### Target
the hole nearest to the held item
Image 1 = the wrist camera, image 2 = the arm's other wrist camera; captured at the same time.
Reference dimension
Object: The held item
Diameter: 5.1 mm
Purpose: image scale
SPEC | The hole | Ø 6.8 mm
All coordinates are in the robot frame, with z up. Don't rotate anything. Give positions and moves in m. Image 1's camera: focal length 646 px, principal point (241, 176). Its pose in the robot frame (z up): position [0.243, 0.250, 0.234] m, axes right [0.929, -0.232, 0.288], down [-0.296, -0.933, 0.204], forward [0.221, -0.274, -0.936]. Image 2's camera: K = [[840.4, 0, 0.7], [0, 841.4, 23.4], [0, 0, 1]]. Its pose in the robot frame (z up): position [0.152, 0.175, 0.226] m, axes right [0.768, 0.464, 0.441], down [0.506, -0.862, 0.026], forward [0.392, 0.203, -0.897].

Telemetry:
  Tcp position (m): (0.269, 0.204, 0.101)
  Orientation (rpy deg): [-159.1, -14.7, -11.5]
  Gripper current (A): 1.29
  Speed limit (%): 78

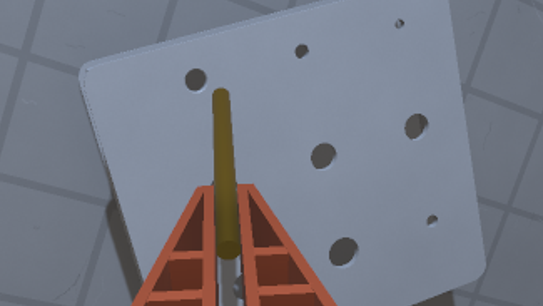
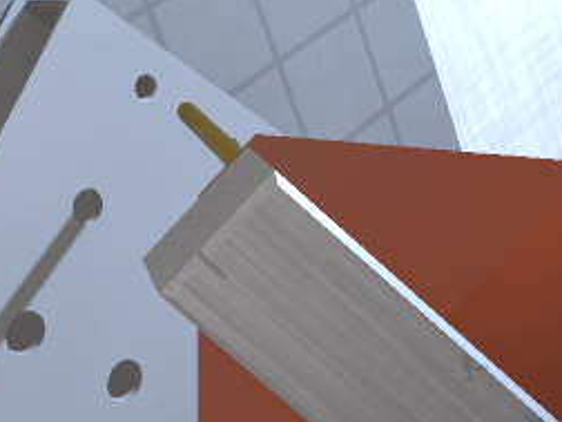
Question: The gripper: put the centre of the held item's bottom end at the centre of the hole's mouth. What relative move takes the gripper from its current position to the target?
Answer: (-0.002, 0.004, -0.018)

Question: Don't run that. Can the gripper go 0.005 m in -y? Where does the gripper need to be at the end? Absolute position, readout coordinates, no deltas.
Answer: (0.269, 0.199, 0.101)
